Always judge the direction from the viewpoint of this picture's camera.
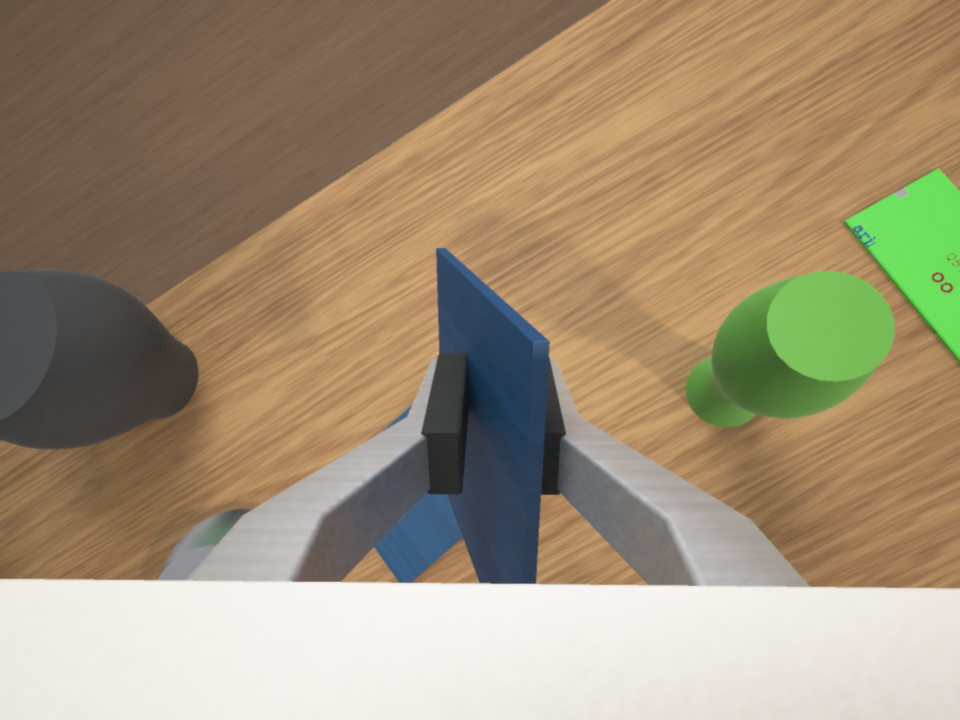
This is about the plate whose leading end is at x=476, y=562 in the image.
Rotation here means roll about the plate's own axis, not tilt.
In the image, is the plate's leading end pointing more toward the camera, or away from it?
away

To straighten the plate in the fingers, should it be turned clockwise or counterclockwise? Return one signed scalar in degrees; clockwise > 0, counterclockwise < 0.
17
